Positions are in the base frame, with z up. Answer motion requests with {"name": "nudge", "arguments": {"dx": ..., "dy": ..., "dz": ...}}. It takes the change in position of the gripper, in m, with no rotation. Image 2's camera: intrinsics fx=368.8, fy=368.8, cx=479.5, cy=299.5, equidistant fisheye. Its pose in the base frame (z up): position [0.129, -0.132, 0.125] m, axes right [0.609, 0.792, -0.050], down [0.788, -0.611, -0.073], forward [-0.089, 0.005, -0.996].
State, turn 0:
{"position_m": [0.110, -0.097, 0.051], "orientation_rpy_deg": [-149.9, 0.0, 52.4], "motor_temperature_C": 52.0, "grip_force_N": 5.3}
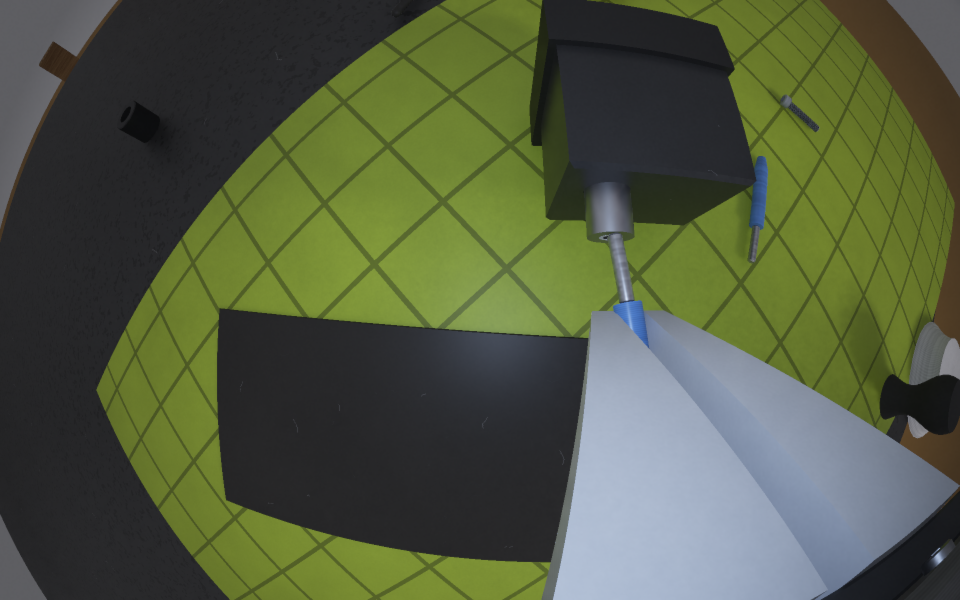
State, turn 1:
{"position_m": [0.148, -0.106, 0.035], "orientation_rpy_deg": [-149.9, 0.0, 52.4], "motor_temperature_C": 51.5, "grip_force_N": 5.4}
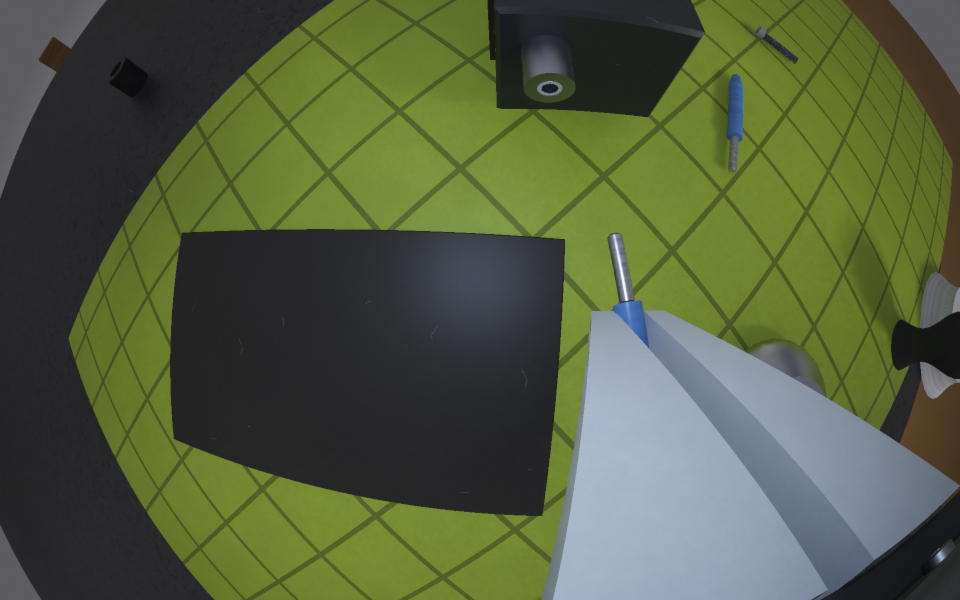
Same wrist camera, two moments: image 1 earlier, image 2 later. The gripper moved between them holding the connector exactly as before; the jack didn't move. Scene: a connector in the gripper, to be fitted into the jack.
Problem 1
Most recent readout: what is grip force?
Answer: 5.4 N
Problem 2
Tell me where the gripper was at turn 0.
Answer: [0.110, -0.097, 0.051]
